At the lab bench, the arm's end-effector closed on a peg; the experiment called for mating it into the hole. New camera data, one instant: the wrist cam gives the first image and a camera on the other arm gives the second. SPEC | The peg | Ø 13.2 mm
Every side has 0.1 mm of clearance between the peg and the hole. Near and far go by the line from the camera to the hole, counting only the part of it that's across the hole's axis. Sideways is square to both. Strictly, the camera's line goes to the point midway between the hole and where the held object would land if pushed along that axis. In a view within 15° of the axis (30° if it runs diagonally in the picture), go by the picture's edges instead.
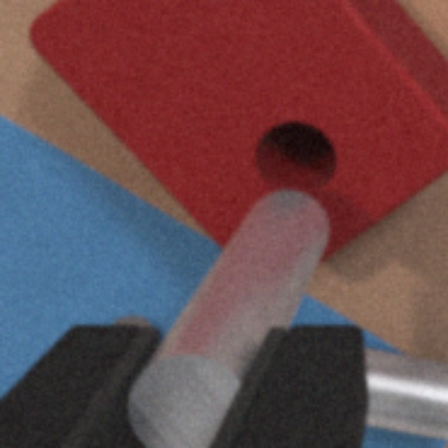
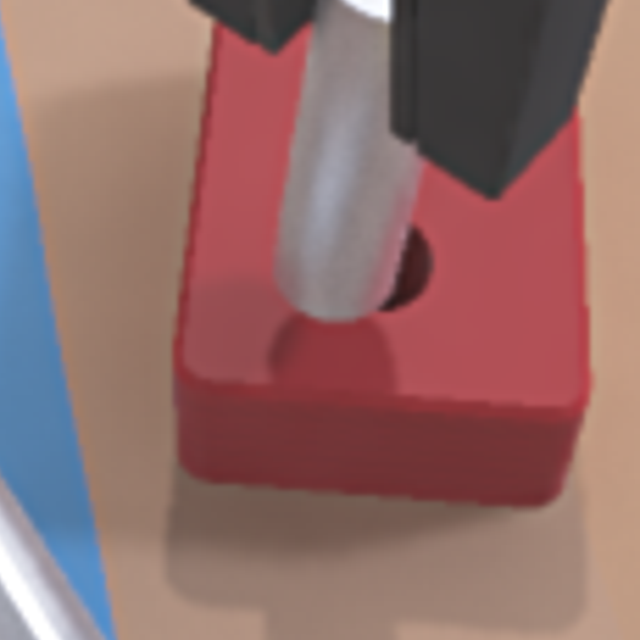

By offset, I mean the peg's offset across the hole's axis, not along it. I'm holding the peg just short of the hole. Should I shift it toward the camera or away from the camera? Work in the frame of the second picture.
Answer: I should shift it away from the camera.

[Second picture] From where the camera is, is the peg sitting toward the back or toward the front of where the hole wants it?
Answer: front

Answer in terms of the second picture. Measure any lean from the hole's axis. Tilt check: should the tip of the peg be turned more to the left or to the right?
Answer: right

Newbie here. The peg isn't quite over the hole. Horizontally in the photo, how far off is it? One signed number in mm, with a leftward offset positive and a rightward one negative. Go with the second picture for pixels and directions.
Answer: +4.3 mm

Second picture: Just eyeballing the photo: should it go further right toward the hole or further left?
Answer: It should go further right.

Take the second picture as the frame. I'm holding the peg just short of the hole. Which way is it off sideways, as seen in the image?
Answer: Left.

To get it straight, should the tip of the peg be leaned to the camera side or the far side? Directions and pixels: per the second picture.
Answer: Lean it 2° to the far side.

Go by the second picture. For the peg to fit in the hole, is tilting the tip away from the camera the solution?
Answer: Yes
